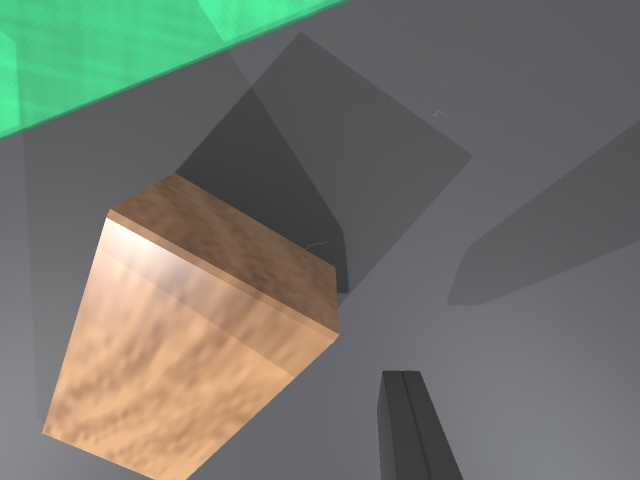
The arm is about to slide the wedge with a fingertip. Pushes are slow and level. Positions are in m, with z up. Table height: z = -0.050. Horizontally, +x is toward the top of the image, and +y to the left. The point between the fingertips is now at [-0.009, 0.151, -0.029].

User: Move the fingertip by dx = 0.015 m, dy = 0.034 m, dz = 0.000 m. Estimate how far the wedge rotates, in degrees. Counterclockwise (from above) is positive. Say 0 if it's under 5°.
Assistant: 13

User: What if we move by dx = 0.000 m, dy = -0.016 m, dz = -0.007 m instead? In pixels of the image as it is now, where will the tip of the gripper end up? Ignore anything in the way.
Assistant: [448, 368]

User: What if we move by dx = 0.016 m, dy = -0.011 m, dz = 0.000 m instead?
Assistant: [444, 337]
